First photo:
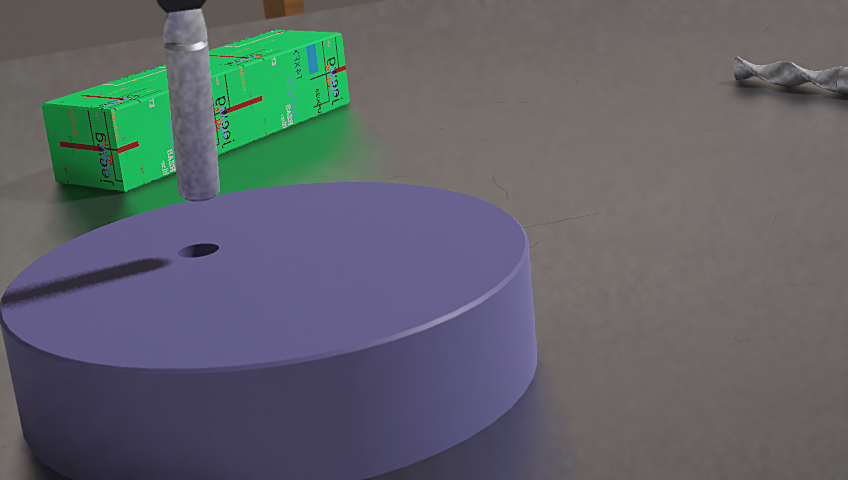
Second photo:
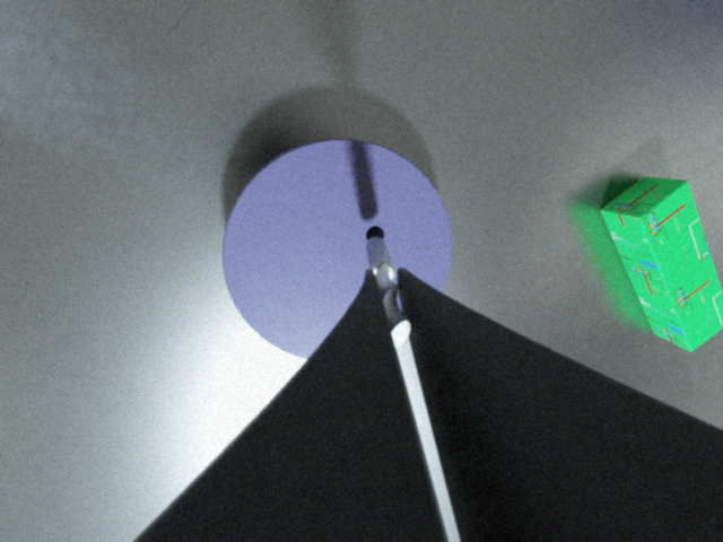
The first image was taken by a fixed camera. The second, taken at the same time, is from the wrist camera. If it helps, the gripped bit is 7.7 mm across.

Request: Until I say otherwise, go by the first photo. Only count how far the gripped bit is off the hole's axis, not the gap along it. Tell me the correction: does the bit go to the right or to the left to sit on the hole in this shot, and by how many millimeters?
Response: To the left, 1.8 millimeters
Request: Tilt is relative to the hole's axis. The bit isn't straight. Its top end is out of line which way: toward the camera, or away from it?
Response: toward
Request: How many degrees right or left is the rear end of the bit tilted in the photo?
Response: 3° right.
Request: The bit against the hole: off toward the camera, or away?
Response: toward the camera
